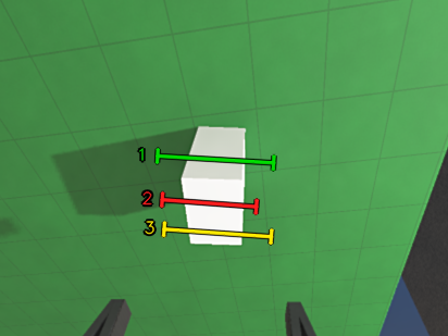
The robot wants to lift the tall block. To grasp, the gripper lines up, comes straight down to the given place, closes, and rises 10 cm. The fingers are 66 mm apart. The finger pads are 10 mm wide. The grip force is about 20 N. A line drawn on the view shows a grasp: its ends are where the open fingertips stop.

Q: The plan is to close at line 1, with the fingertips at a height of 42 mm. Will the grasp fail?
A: No
